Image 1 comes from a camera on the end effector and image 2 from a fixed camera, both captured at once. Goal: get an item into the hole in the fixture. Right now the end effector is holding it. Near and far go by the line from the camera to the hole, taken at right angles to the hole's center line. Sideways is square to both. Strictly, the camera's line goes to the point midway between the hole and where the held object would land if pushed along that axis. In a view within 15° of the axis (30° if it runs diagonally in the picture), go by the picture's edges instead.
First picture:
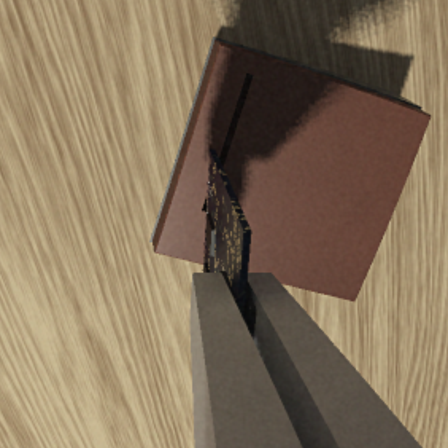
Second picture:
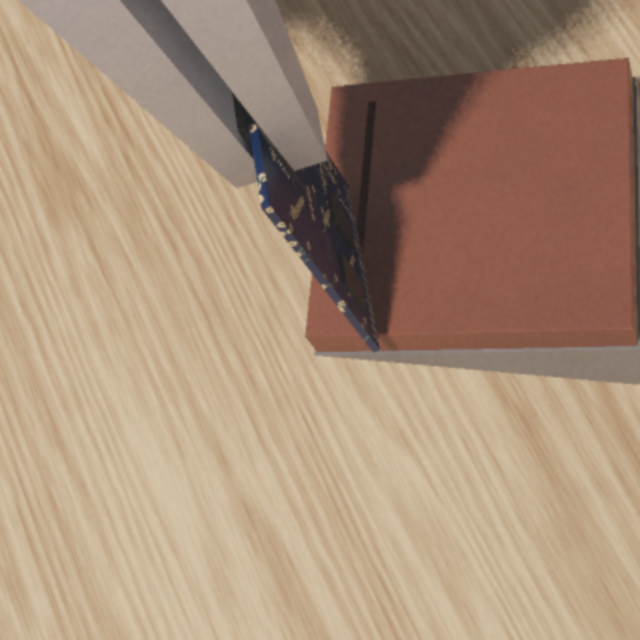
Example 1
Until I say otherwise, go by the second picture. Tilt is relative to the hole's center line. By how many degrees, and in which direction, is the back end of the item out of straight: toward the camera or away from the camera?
2.0°, away from the camera
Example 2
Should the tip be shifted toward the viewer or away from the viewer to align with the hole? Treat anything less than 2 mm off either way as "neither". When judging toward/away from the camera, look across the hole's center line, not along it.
Away
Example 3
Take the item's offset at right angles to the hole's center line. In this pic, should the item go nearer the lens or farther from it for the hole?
Farther
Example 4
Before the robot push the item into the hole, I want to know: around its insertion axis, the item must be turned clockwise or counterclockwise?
Clockwise
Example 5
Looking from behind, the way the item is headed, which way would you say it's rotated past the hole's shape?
Counterclockwise.
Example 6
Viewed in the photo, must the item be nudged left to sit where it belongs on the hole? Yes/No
No
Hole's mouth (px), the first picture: (227, 144)
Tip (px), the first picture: (208, 219)
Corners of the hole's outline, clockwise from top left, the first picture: (246, 72), (253, 75), (208, 212), (201, 210)
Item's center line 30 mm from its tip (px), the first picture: (221, 262)
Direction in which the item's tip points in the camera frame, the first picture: [0.03, -0.37, 0.93]
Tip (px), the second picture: (360, 266)
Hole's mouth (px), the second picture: (365, 180)
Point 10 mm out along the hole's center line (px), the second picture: (352, 157)
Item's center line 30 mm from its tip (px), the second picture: (312, 197)
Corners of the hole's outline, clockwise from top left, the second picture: (368, 101), (376, 100), (362, 264), (353, 265)
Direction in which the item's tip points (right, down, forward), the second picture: [0.37, 0.46, 0.80]
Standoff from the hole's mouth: 1.9 mm
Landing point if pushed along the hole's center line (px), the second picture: (363, 269)
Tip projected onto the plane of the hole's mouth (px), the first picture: (207, 216)
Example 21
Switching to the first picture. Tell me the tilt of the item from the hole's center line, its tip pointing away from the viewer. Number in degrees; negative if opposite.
2.2
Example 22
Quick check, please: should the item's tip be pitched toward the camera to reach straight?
Yes
